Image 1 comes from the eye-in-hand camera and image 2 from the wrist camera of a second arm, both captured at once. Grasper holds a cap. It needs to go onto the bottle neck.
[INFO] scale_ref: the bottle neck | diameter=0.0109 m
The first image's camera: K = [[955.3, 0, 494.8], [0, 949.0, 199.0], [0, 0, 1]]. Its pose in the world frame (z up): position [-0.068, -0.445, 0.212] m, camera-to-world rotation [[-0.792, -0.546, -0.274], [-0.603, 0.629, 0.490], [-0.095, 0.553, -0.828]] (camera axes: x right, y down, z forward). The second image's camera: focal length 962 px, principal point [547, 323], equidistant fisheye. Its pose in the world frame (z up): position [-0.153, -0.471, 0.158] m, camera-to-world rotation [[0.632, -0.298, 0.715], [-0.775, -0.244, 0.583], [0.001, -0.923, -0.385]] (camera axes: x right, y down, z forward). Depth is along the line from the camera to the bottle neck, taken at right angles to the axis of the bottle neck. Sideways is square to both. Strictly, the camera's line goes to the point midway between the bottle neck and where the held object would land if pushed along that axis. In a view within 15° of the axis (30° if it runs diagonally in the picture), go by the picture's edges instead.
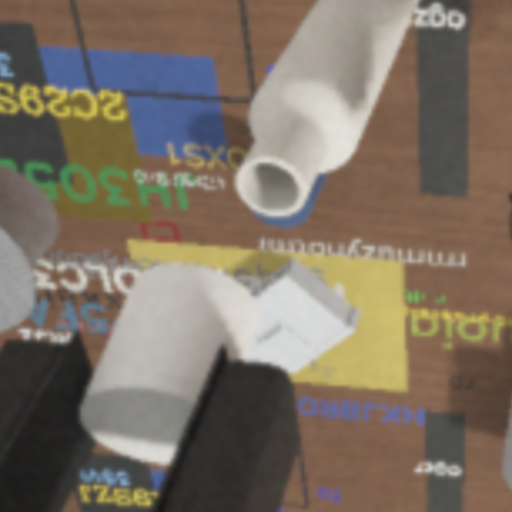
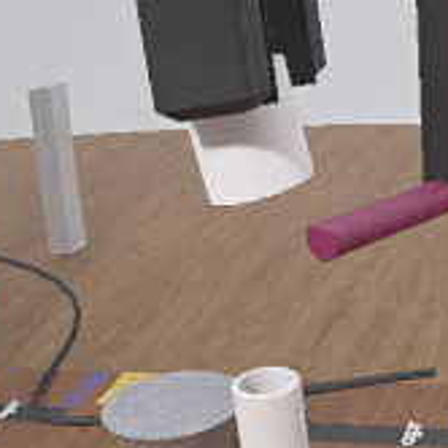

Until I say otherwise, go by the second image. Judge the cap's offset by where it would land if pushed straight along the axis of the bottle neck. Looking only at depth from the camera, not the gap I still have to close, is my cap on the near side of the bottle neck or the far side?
It's on the near side.
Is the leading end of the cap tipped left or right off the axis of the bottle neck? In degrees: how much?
right, 11°
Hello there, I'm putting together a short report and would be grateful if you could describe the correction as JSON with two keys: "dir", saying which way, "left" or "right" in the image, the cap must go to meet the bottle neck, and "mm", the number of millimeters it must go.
{"dir": "left", "mm": 3}
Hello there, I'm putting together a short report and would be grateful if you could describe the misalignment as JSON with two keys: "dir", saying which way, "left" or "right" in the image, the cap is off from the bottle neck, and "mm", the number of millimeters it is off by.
{"dir": "right", "mm": 3}
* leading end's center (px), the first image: [196, 303]
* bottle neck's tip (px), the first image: [270, 187]
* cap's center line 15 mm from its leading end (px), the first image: [160, 405]
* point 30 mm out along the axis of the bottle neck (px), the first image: [201, 315]
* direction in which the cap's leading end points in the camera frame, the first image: [0.05, -0.70, 0.71]
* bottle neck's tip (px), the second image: [265, 381]
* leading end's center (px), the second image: [262, 187]
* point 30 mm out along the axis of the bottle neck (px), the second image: [244, 194]
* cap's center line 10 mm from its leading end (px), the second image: [243, 121]
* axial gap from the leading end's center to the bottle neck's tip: 31 mm
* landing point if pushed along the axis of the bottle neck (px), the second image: [283, 382]
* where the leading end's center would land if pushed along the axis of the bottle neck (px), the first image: [269, 171]
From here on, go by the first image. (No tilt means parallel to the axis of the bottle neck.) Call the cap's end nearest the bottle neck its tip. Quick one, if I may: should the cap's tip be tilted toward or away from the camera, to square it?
Away
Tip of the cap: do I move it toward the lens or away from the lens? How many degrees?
Away from the lens, 8°
